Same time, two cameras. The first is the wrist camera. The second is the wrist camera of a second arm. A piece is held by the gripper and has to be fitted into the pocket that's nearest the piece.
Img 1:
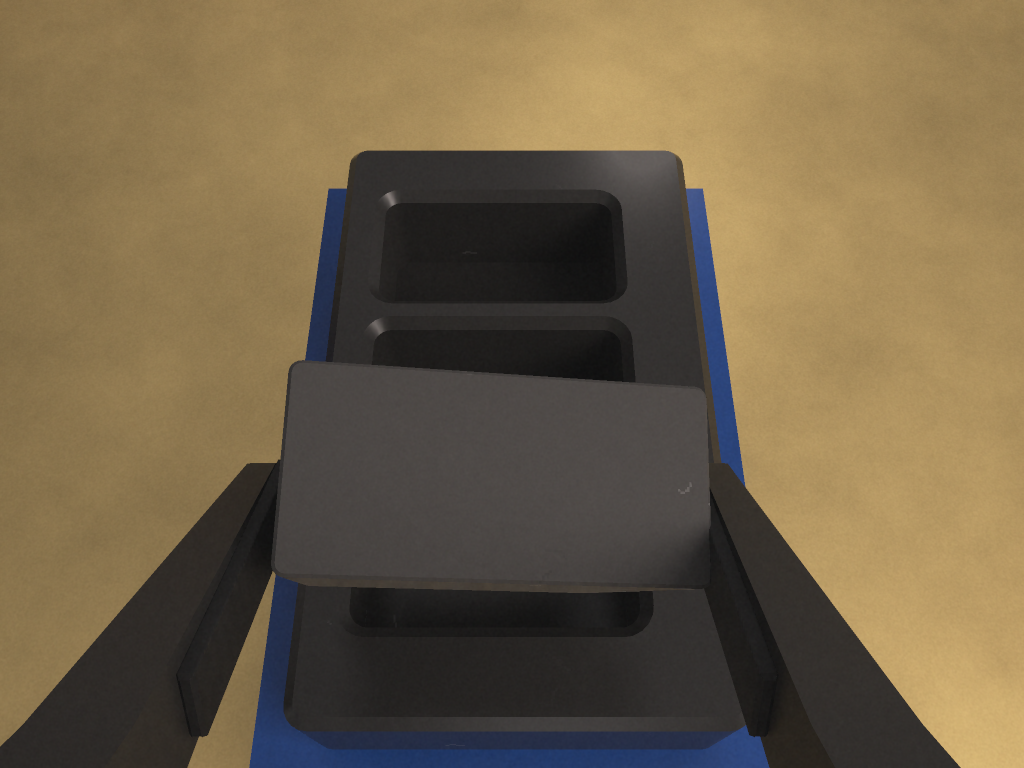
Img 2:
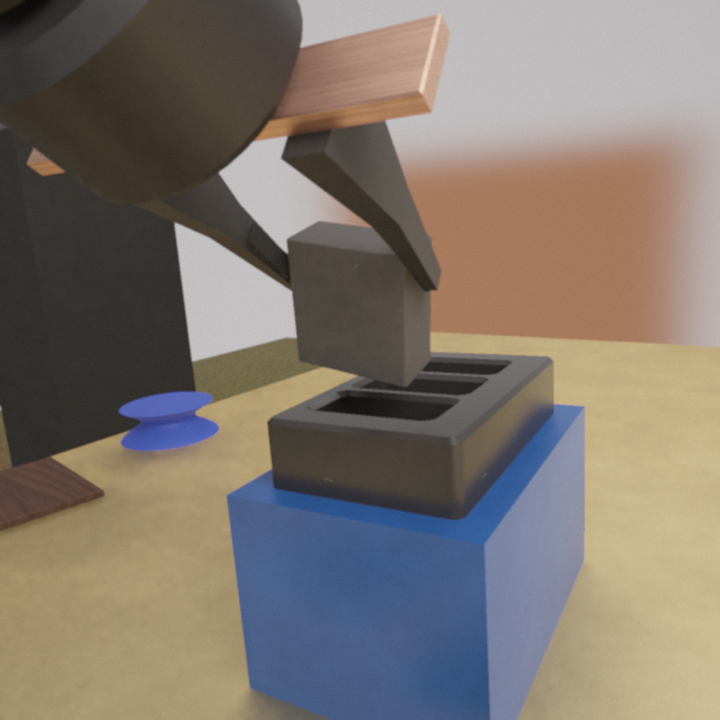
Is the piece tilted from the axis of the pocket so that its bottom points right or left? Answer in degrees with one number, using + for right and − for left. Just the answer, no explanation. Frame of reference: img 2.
-1
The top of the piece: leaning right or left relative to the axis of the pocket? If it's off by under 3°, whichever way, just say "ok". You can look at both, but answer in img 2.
ok
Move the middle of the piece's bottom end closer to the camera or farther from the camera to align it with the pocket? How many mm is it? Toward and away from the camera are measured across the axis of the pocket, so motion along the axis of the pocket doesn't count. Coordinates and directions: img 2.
closer, 2.5 mm
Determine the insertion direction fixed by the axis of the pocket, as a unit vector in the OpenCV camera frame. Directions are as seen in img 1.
[0.00, 0.49, 0.87]
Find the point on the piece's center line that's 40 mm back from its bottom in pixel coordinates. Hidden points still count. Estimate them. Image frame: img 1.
(493, 484)
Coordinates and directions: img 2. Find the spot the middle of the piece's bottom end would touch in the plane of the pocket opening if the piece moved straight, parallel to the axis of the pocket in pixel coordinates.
(367, 403)
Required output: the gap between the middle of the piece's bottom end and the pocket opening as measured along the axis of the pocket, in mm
16.2 mm
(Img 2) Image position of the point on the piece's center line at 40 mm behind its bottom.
(359, 257)
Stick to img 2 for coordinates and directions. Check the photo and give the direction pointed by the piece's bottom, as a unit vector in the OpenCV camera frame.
[0.04, 0.87, 0.50]
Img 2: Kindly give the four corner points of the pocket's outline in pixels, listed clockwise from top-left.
(307, 408), (343, 390), (457, 399), (428, 419)
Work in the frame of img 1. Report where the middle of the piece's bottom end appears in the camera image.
(453, 518)
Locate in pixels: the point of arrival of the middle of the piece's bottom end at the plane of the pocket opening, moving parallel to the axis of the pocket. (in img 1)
(459, 551)
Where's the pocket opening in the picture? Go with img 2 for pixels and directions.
(382, 403)
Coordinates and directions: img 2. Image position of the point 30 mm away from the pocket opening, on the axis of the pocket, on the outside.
(376, 323)
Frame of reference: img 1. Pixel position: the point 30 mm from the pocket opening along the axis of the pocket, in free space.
(491, 479)
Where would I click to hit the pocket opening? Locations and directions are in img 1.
(495, 548)
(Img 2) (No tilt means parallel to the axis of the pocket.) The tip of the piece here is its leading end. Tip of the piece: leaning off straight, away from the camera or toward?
Away
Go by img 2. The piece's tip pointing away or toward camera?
away
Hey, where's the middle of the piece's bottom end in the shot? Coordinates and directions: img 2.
(364, 360)
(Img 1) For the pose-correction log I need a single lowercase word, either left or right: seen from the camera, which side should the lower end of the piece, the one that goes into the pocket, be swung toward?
right
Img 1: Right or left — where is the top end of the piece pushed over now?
It is pushed over to the right.
